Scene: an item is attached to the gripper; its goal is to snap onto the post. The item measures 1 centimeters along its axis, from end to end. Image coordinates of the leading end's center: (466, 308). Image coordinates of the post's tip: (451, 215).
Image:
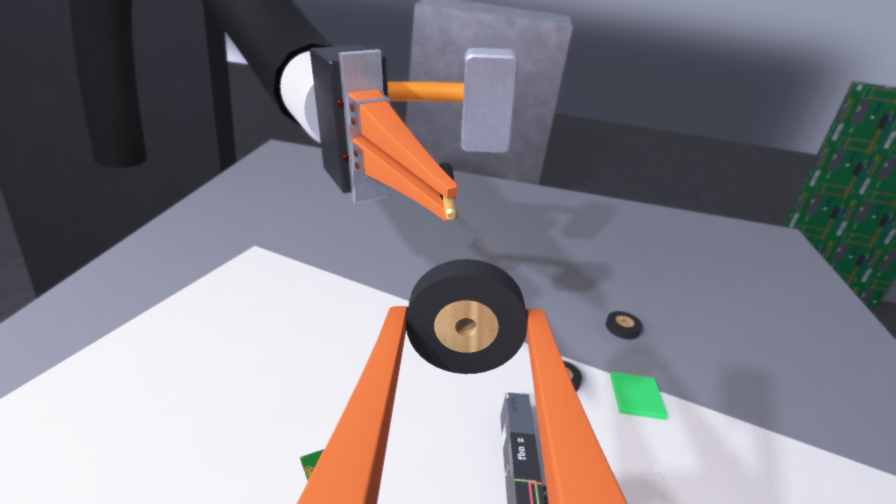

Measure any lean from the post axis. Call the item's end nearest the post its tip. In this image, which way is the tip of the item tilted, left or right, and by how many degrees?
Right, 5 degrees
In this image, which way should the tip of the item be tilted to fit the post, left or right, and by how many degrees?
Left, 5 degrees
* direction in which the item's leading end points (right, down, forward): [0.04, -0.47, 0.88]
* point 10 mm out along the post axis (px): (452, 226)
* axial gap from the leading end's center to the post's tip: 69 mm
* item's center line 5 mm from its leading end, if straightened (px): (468, 317)
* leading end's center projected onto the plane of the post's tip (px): (452, 212)
